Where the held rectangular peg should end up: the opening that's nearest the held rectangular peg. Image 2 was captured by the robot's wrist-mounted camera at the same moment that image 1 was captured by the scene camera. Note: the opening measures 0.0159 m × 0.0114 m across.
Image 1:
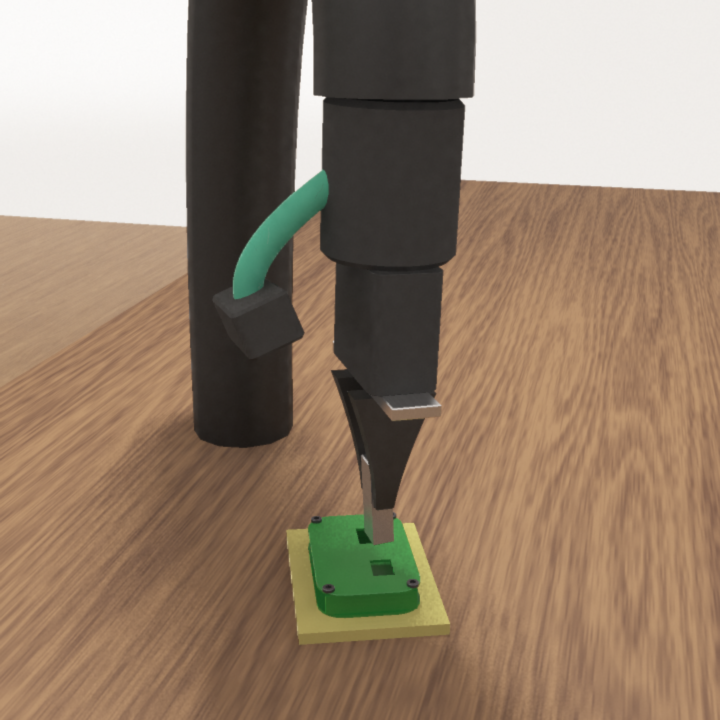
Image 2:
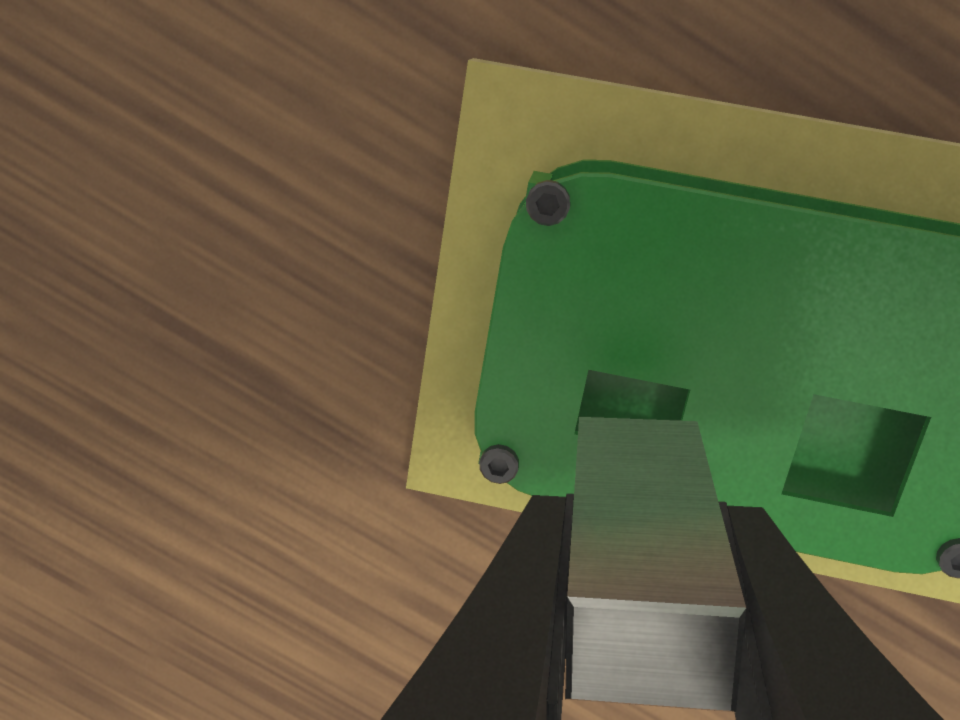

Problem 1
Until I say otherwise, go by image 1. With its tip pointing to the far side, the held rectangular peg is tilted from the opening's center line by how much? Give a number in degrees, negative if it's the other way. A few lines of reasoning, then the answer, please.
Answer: Tip at (379, 537)
10 mm back along its center line: (378, 520)
If it were straight, that would be at (379, 519)
The difference has a component of 0.1 px to the near side
At about 0.92 px/mm, that's 0.1 / 0.92 = 0.1 mm
Its tail end leans asin(0.1 / 10) = 1° that way, so its tip points to the far side
Answer: 1
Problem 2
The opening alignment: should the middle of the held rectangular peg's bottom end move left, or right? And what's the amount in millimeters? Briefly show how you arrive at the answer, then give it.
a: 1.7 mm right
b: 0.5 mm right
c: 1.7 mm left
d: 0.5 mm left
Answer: Tip at (379, 537), opening at (382, 567)
Gap along the axis ≈ 18.4 mm
Pushed straight in, it lands at (378, 567)
Its miss has a component of 3.3 px left
Scale that way ≈ 1.89 px/mm
Offset = 3.3 / 1.89 = 1.7 mm
Answer: a
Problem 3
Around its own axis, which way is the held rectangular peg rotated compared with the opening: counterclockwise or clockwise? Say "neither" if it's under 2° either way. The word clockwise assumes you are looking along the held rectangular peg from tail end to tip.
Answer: counterclockwise
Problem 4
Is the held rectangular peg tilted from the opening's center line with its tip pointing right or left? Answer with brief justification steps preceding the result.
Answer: Tip at (379, 537)
10 mm back along its center line: (378, 520)
If it were straight, that would be at (379, 519)
The difference has a component of 0.9 px left
At about 1.93 px/mm, that's 0.9 / 1.93 = 0.5 mm
Its tail end leans asin(0.5 / 10) = 3° that way, so its tip points right
Answer: right
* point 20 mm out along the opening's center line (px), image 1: (382, 533)
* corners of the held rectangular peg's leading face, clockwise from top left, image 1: (365, 532), (383, 528), (392, 541), (374, 545)
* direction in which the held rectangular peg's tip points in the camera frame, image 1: [0.04, 0.94, 0.34]
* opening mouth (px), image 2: (631, 412)
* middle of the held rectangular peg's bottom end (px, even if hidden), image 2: (635, 455)
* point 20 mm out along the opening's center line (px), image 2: (634, 472)
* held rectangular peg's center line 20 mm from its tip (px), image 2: (641, 525)
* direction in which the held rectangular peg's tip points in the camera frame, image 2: [0.13, -0.31, 0.94]
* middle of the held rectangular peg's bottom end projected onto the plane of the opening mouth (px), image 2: (632, 401)
